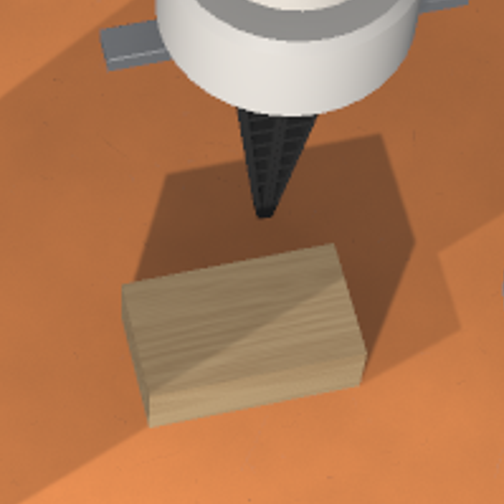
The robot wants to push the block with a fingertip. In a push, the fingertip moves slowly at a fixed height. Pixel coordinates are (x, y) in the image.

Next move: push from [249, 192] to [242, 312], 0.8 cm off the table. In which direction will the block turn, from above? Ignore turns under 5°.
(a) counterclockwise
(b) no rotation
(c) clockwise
b
